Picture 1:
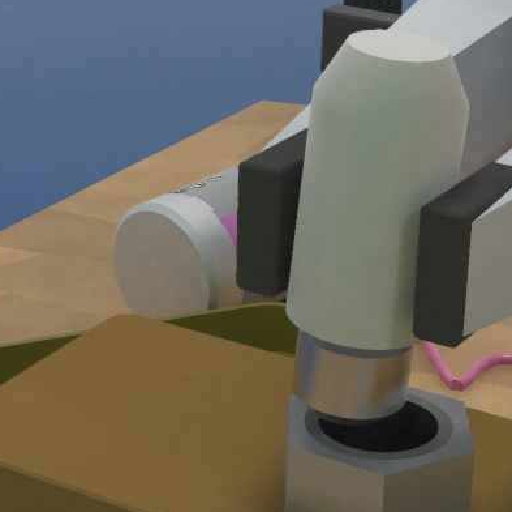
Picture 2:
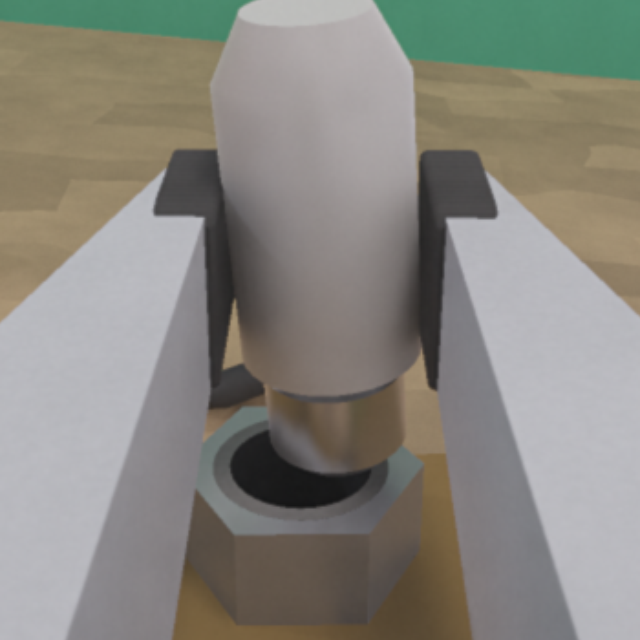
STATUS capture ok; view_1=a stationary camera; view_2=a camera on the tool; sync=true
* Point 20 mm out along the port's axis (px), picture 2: [300, 313]
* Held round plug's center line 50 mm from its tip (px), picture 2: [307, 30]
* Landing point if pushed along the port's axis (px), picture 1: [345, 417]
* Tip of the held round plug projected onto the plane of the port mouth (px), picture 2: [339, 459]
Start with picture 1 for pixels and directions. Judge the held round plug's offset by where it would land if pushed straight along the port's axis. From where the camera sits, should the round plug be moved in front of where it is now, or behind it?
in front
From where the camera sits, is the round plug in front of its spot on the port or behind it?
behind
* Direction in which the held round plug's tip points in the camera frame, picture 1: [-0.09, 0.90, 0.42]
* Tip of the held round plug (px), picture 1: [346, 406]
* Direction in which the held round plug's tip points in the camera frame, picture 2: [0.08, 0.90, 0.44]
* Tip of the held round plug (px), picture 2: [339, 446]
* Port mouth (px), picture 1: [378, 423]
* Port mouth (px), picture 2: [300, 464]
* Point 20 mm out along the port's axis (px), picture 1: [386, 291]
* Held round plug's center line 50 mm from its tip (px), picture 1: [396, 62]
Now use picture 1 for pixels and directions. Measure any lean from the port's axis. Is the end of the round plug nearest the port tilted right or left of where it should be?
left
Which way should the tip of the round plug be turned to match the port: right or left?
Right
